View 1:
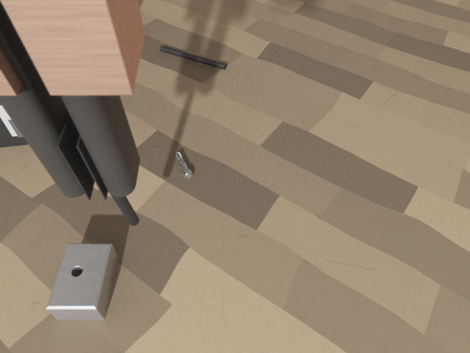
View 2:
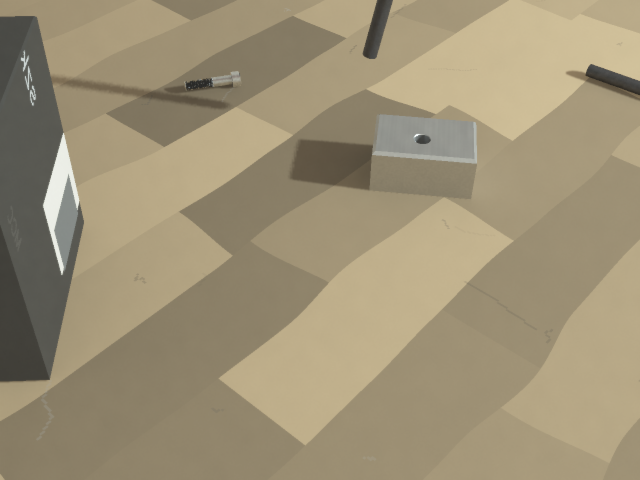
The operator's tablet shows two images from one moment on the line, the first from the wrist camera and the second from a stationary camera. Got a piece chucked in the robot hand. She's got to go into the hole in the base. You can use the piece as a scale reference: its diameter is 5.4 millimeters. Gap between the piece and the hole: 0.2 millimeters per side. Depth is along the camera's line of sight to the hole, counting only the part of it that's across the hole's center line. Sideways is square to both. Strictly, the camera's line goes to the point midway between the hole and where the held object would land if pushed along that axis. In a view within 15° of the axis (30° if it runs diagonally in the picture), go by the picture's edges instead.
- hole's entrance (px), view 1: x=76, y=271
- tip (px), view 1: x=134, y=221
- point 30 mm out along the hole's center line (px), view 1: x=56, y=243
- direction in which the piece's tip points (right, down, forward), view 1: [-0.01, 0.48, 0.88]
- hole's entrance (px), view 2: x=422, y=139
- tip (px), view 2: x=369, y=54
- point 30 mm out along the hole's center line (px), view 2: x=430, y=64
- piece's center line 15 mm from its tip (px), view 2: x=379, y=18
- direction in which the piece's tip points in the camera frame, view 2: [-0.20, 0.70, 0.69]
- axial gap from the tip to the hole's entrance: 14.8 mm
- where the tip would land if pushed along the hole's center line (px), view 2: x=367, y=89
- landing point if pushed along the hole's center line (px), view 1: x=139, y=235
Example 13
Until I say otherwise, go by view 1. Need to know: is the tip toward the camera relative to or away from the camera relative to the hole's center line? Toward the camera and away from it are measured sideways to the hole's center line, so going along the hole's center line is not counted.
away
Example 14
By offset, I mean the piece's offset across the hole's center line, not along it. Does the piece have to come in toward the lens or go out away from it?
in
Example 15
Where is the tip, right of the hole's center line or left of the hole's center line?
right
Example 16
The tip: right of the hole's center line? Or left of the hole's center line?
right
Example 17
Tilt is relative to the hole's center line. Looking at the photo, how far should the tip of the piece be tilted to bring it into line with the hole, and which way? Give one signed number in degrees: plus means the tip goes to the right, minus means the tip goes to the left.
-6°
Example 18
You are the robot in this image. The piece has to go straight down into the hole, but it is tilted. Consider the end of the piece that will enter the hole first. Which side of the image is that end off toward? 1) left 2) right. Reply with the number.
2
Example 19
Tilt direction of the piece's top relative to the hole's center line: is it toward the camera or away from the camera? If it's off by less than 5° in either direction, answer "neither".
toward
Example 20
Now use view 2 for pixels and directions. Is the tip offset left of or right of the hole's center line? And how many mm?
left, 21.3 mm
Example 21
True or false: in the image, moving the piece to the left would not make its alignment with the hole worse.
False
